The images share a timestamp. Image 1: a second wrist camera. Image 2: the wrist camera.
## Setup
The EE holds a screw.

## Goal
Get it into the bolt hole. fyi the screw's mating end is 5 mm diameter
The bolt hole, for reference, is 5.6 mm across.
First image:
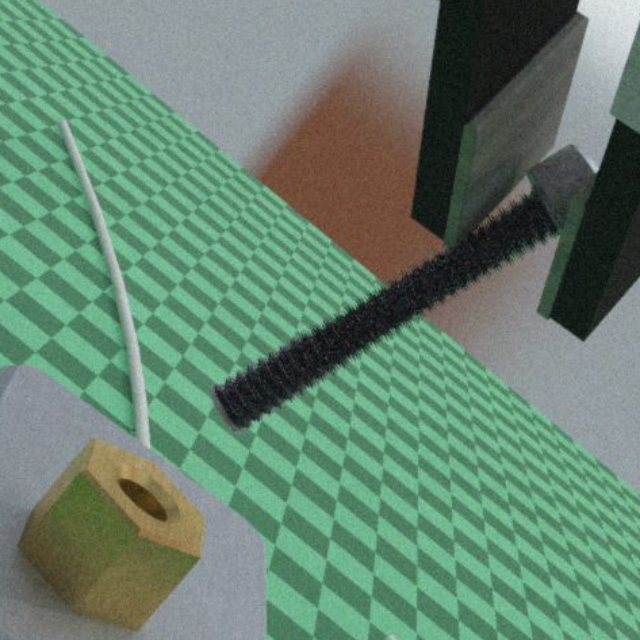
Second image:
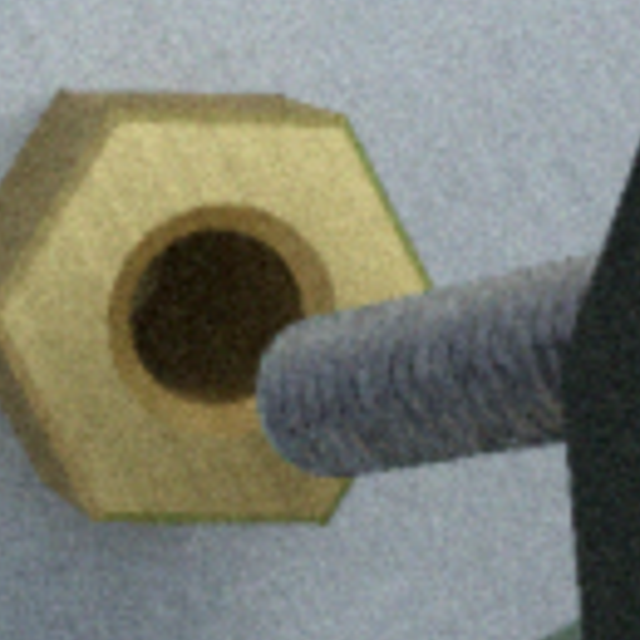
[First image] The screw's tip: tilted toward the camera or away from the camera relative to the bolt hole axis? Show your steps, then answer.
If it were straight, the screw would be seen about 73° from end-on
It's seen about 80° from end-on
Its rear end leans 80 - 73 = 7° away from the camera, so its tip points toward the camera
Answer: toward

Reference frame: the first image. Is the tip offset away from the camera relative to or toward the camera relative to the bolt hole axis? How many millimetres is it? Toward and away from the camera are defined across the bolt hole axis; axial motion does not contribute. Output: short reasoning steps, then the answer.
The first image: tip at [223, 412], bolt hole at [147, 493]
The second image: tip at [325, 398], bolt hole at [222, 320]
Let g be the gap along the axis, d the offset away from the first image's camera, and s the offset to the right in the first image
s ≈ 0.4 mm
In the first image it looks 9.4 mm out along the axis: 0.93 g + 0.37 d = 9.4
In the second image it looks 3.7 mm out along the axis: 0.24 g - 0.67 d + 0.71 s = 3.7
Solving: g = 10.6 mm, d = -1.3 mm
Answer: toward, 1.3 mm

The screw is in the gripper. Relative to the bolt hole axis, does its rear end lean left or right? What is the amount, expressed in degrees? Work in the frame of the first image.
right, 18°
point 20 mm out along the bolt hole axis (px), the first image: [289, 326]
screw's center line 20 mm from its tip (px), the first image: [420, 289]
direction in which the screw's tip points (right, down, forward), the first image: [-0.85, 0.53, 0.07]
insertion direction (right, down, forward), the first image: [-0.63, 0.75, 0.20]
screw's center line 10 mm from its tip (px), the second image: [496, 364]
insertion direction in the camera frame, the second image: [-0.11, -0.13, 0.99]
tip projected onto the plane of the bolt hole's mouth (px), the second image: [246, 357]
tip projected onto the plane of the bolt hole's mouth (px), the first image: [147, 501]

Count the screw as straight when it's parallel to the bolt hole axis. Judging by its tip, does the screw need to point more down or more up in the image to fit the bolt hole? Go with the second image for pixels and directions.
up

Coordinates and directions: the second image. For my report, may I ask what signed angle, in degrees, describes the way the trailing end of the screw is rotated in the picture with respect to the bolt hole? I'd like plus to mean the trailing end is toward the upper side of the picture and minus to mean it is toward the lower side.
+12°
